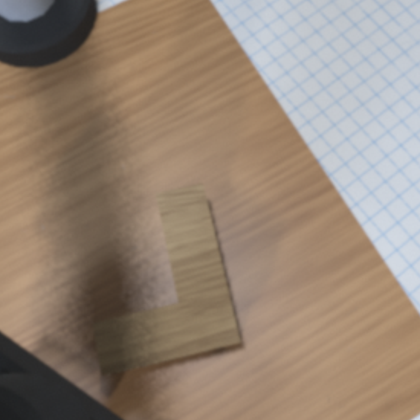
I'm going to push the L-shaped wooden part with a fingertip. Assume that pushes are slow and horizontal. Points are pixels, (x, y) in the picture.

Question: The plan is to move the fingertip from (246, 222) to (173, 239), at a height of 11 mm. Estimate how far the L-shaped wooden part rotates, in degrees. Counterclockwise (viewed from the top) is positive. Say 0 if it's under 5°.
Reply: 30
